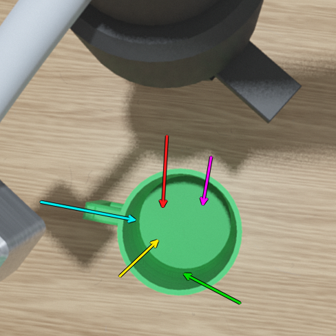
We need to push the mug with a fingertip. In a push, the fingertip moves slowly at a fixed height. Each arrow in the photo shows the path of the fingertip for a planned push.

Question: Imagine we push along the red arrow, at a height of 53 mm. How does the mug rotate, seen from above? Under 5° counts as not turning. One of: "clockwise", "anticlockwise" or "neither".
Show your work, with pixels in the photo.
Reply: The push goes from [166, 136] to [162, 206].
In the photo, it goes mostly down.
The center of mass is at [176, 223].
The push's line passes left of the center of mass.
Pushing down, left of the center of mass, turns it counterclockwise.
Answer: anticlockwise
